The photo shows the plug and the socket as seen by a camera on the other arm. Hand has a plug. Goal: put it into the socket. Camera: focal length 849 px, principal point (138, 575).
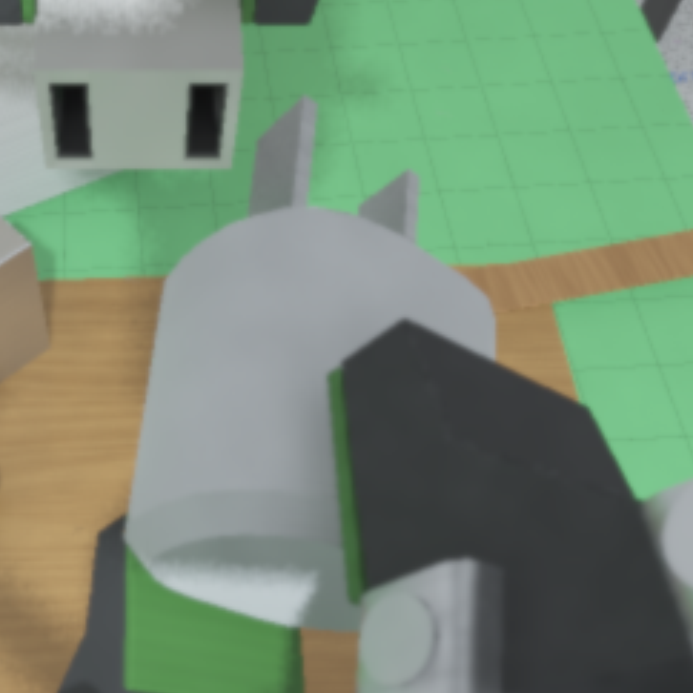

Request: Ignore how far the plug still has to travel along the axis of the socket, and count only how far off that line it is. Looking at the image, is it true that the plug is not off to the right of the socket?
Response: No
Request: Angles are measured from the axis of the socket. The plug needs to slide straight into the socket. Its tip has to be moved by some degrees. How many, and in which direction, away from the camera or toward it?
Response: 3 degrees, away from the camera.
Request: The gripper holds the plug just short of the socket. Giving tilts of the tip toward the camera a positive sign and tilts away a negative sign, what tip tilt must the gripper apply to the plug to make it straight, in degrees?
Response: -3°
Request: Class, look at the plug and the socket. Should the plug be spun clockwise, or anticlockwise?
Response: anticlockwise
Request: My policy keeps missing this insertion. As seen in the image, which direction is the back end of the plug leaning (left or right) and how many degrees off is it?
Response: Left, 9 degrees
